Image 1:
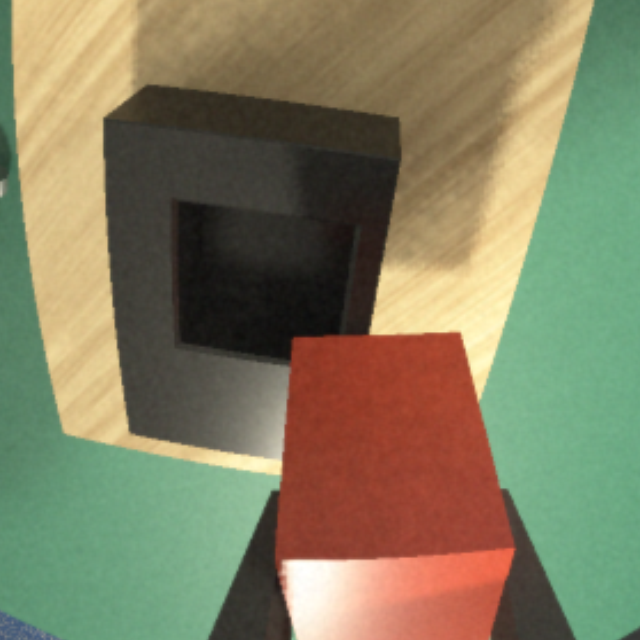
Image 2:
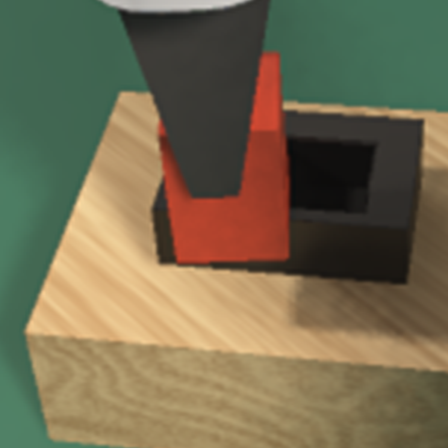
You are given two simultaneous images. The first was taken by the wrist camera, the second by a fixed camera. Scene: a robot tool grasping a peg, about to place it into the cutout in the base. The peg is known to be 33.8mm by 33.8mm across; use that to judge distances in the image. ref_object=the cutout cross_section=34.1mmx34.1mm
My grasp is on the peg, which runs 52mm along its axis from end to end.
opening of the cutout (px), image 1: [259, 292]
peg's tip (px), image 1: [378, 396]
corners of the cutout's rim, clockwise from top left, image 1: [175, 202], [355, 228], [335, 369], [178, 345]
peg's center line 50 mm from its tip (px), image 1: [395, 601]
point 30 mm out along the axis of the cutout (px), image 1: [227, 395]
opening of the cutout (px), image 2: [316, 172]
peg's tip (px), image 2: [234, 220]
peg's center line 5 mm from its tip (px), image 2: [232, 209]
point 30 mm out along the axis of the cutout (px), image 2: [314, 97]
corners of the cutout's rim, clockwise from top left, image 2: [273, 136], [375, 143], [363, 212], [255, 203]
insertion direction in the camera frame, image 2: [0.05, 0.74, 0.67]
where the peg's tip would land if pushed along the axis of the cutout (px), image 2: [234, 224]
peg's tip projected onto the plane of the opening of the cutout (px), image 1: [378, 391]
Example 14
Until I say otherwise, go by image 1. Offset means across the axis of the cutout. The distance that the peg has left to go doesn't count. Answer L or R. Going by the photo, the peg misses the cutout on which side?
R
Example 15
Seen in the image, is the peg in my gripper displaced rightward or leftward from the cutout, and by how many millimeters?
Rightward, 27 mm
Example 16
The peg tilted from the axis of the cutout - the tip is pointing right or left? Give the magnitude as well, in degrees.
left, 4°
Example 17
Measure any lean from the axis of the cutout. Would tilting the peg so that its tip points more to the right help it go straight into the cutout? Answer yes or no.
yes
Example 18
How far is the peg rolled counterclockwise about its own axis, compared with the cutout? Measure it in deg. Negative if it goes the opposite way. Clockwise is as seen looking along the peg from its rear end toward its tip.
9
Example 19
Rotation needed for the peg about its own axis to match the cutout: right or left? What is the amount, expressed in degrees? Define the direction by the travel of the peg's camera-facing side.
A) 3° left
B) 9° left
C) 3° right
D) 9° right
D
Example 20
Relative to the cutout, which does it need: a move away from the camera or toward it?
toward
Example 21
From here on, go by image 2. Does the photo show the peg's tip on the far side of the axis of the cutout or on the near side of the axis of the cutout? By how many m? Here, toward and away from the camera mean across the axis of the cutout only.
near side, 0.022 m
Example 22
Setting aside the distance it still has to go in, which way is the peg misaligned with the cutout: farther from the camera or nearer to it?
Nearer
